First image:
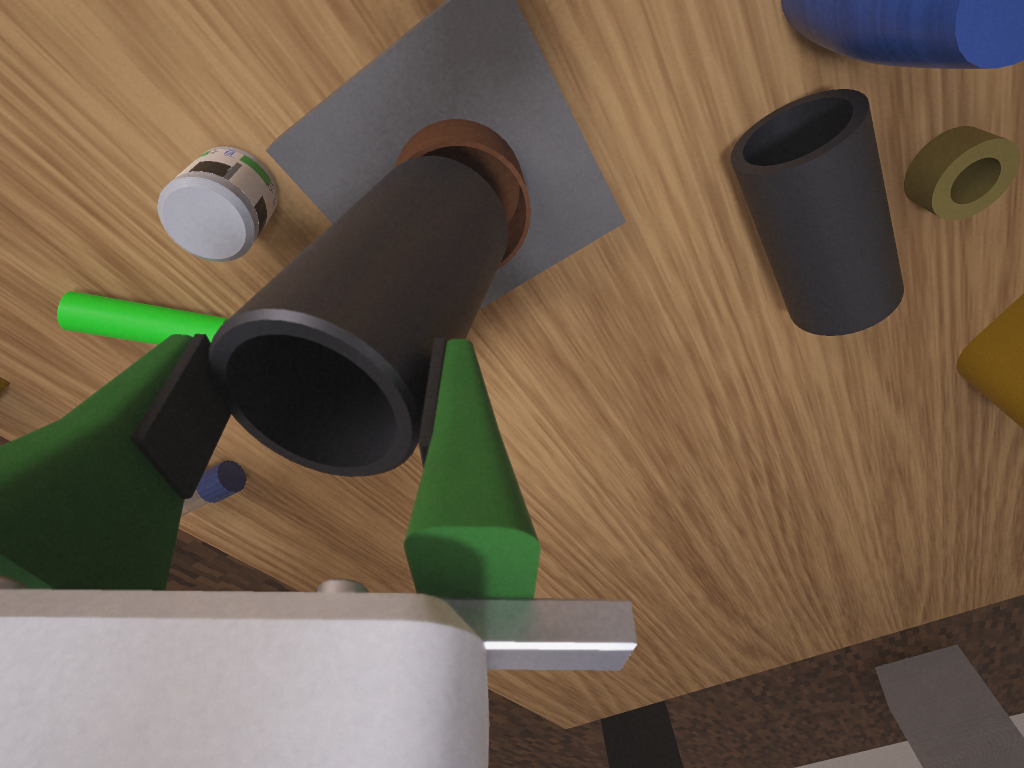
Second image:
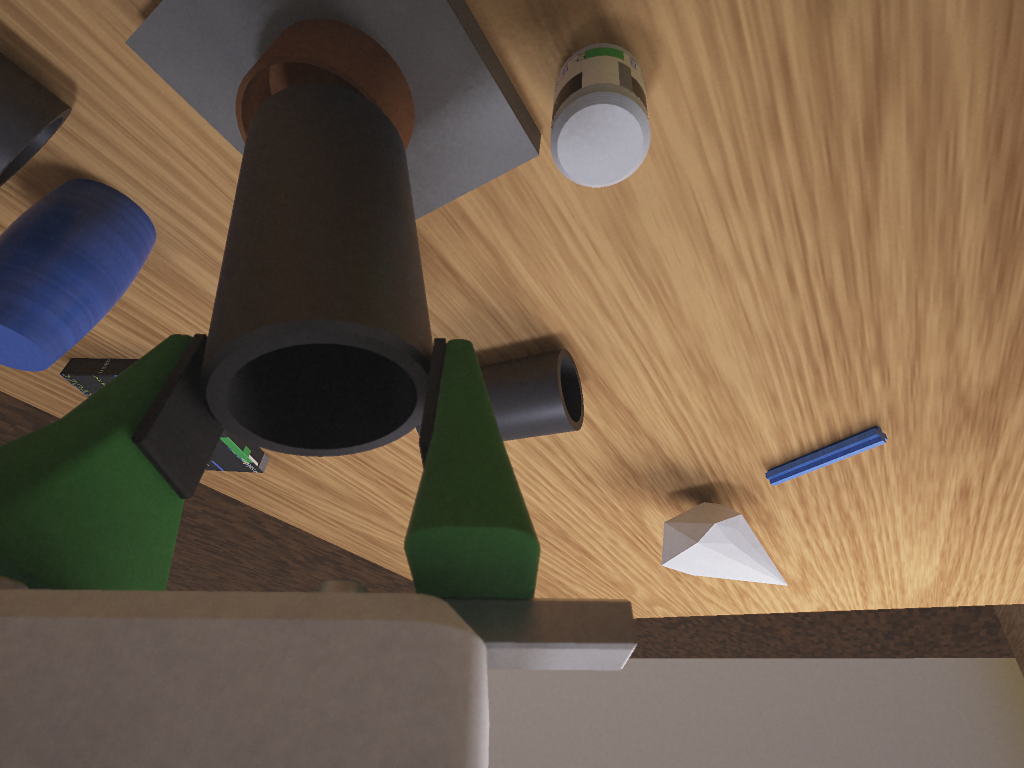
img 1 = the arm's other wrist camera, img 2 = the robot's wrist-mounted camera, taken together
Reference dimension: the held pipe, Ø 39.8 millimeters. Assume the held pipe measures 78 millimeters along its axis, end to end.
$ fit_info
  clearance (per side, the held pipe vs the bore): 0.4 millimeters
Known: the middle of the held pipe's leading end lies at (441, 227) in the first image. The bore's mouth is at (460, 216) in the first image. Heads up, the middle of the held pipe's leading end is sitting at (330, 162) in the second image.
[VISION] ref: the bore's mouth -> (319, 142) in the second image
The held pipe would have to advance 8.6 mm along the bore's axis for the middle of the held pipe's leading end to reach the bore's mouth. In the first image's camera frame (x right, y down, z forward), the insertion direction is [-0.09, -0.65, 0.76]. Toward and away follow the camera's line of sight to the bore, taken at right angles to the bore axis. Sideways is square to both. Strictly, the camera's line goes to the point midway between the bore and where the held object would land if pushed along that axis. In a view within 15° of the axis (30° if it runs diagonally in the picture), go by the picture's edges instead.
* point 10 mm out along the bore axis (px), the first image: (460, 230)
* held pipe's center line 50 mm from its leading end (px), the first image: (373, 321)
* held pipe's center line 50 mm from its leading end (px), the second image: (328, 293)
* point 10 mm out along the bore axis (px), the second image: (307, 162)
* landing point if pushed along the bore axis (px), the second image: (339, 145)
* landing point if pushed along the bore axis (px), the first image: (441, 215)

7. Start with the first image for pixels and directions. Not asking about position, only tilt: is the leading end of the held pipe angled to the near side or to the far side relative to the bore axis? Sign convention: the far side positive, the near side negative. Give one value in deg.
-1

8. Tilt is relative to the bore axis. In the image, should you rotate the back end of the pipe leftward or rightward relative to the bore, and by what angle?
Rightward, 16°

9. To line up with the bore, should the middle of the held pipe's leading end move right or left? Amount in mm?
right, 6 mm

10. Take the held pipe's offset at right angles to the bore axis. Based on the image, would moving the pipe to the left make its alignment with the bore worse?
Yes

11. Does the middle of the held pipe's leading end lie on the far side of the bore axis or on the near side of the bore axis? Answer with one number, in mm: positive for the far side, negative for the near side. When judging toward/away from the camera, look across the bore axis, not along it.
0
